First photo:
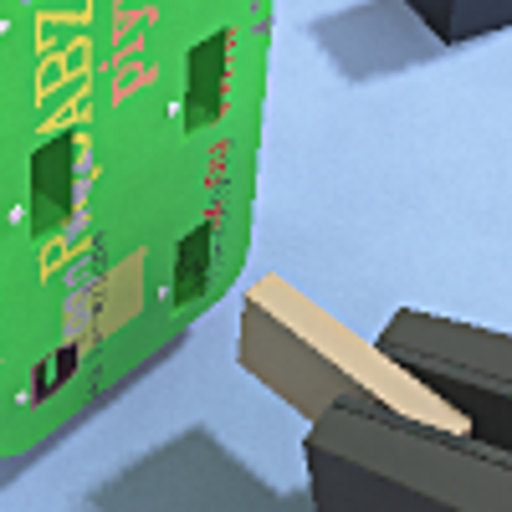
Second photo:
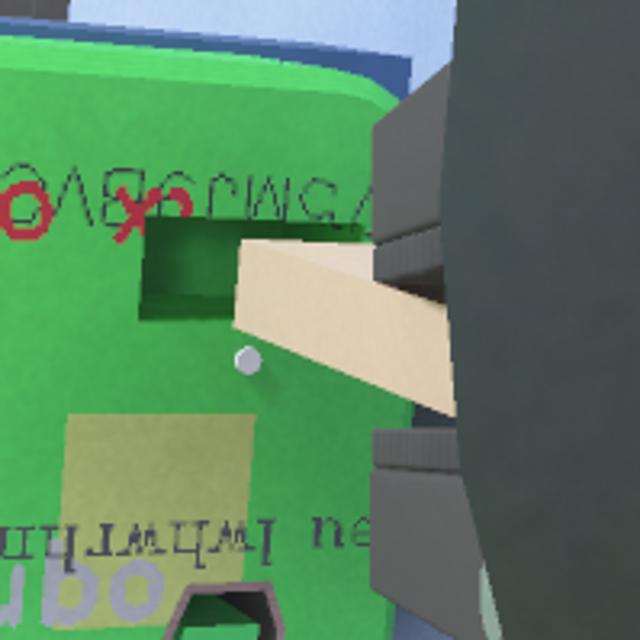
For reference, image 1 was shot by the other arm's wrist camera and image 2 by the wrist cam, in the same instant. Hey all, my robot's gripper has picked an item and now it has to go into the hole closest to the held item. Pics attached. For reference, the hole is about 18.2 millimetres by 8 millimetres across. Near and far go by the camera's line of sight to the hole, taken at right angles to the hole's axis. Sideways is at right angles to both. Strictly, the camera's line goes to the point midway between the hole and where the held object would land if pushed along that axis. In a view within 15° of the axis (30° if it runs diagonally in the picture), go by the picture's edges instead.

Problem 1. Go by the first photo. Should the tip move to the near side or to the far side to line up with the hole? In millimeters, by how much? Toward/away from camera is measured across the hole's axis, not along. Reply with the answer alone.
Near side, 1 mm

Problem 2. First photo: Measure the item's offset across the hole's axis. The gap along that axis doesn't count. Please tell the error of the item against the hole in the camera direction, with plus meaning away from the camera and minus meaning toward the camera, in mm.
+1 mm

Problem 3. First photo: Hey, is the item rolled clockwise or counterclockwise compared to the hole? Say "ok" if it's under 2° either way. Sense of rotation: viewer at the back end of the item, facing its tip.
ok
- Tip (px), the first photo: (253, 316)
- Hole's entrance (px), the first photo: (192, 268)
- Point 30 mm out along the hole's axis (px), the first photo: (340, 385)
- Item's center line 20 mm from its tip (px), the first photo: (355, 396)
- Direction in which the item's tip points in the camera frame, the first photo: [-0.68, -0.47, 0.57]
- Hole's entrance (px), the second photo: (254, 272)
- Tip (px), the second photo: (341, 286)
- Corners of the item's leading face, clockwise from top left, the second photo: (240, 238), (446, 247), (437, 331), (232, 326)
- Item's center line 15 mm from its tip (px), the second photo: (441, 320)
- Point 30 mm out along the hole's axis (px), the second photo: (443, 338)
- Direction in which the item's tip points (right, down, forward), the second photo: [-0.50, -0.17, 0.85]
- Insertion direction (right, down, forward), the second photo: [-0.50, -0.17, 0.85]
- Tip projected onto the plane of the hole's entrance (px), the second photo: (270, 262)
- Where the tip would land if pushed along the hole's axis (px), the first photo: (195, 271)

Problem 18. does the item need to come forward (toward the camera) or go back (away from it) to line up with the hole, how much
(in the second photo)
forward, 1 mm

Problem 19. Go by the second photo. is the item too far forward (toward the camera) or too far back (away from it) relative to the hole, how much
too far back, 1 mm
